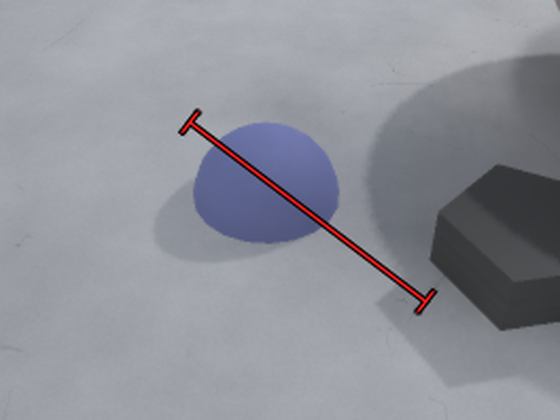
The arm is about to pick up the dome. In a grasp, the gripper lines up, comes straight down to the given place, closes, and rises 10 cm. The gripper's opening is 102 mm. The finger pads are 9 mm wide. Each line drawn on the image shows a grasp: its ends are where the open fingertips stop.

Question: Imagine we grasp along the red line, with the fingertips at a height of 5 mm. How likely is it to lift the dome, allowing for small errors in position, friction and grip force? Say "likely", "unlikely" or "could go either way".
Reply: likely
